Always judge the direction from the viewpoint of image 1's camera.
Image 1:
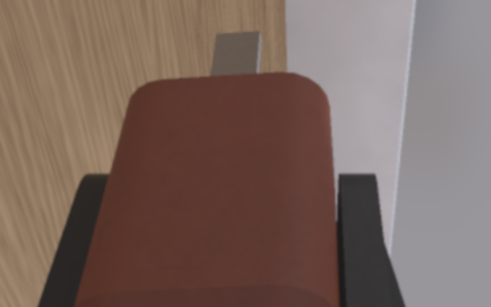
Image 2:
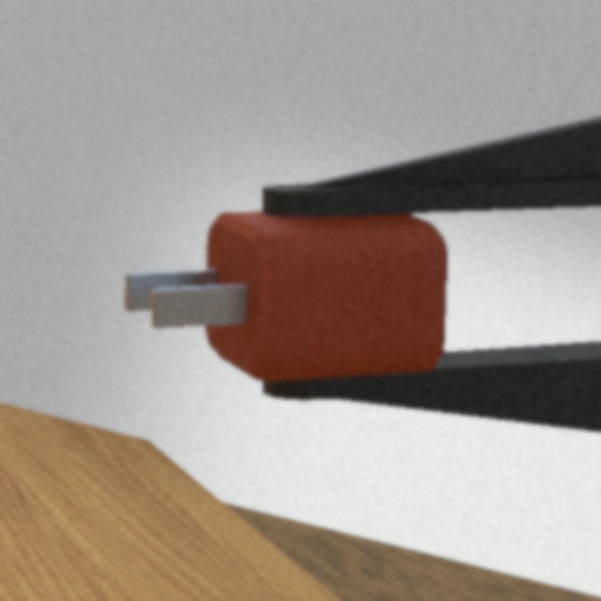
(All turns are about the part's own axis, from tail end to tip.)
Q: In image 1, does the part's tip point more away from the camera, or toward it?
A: away

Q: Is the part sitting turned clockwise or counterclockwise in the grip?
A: counterclockwise
